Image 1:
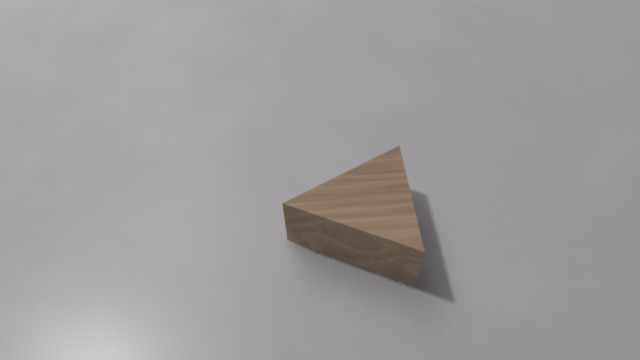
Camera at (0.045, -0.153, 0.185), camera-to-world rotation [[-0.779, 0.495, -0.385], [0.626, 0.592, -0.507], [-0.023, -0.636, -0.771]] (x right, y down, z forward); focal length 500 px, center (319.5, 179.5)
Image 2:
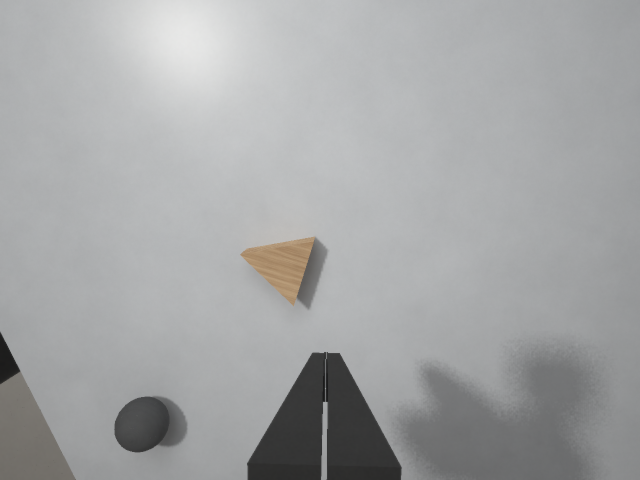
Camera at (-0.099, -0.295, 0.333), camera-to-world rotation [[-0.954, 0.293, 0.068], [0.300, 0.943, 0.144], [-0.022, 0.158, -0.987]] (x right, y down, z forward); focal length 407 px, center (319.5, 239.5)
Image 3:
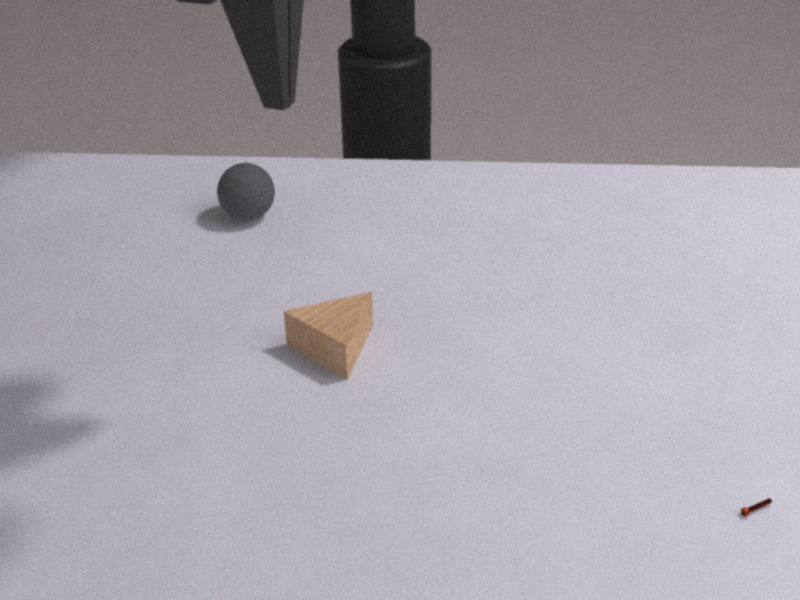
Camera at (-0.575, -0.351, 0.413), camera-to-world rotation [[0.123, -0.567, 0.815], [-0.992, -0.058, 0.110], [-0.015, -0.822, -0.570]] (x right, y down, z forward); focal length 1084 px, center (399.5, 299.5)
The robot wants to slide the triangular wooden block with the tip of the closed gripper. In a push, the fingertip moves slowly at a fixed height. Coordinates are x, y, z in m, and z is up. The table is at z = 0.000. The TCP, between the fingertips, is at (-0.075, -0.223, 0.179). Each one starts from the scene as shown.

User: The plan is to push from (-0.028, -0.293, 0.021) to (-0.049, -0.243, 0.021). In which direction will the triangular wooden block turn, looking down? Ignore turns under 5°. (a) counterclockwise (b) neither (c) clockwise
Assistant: c

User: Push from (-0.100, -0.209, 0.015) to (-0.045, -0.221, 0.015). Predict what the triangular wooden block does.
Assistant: It slides, and turns clockwise by about 20° (seen from above).

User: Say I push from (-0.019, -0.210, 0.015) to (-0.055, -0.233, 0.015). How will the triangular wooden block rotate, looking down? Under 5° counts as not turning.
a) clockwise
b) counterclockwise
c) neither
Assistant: b

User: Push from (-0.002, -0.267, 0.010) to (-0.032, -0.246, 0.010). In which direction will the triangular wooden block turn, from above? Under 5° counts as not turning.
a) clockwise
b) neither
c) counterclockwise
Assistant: b

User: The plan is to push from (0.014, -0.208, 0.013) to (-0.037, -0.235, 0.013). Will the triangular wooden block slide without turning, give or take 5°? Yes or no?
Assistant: Yes

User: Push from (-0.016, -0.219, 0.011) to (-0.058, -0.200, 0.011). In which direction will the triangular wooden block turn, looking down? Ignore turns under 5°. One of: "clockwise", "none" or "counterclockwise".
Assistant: counterclockwise

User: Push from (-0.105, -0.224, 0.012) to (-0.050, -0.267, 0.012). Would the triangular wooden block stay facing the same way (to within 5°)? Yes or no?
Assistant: No

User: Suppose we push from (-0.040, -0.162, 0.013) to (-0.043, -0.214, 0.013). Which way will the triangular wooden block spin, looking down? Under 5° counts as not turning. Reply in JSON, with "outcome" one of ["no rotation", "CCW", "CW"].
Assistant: {"outcome": "no rotation"}

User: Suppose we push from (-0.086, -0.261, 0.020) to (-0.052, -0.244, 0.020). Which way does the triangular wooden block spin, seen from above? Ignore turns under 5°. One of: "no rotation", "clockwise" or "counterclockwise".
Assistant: clockwise

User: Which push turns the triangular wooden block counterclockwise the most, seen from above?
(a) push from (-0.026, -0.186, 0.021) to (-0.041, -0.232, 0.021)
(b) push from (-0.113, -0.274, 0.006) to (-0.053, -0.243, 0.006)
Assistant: (a)
